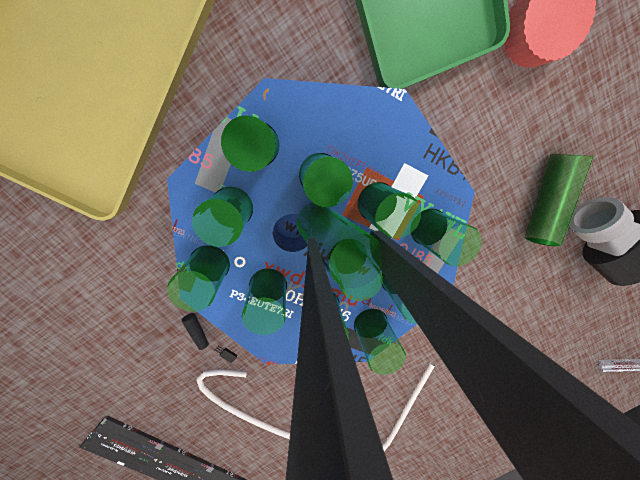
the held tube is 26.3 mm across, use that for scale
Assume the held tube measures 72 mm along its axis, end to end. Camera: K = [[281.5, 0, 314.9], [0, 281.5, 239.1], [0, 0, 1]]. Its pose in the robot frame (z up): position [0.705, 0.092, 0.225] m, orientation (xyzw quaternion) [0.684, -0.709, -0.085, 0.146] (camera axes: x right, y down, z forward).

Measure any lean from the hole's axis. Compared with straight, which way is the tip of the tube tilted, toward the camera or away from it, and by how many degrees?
Toward the camera, 2°
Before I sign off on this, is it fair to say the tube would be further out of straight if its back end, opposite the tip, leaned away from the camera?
Yes
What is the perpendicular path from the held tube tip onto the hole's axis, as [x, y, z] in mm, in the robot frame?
[-9.1, 15.5, 0.0]
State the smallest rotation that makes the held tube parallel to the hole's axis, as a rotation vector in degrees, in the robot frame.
[-10, 0, 0]
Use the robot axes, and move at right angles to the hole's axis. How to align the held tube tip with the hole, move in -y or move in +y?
+y
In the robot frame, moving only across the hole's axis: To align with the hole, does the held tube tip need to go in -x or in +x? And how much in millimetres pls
-x, 9.1 mm
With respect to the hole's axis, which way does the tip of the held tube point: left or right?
left
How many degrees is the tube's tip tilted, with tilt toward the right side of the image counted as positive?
-10°
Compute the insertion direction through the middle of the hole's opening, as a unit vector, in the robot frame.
[0.00, 0.00, -1.00]
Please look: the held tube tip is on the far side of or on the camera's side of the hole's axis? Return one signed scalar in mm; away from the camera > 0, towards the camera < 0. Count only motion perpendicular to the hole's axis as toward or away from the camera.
-6.8
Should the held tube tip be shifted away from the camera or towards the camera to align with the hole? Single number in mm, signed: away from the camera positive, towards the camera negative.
6.8
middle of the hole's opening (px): [292, 233]
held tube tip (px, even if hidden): [315, 221]
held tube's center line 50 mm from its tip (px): [340, 245]
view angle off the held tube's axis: 21°
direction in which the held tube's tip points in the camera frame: [-0.26, -0.31, 0.91]
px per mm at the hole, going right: 1.4
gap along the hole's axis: 3.6 mm
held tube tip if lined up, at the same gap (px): [292, 234]
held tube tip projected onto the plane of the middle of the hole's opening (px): [314, 219]
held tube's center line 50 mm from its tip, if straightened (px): [323, 246]
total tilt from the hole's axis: 10°
